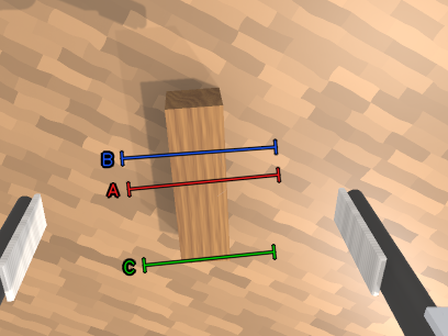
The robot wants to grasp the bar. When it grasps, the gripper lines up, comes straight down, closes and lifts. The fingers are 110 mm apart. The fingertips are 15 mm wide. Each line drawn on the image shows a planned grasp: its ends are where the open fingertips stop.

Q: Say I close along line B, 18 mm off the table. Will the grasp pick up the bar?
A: Yes.
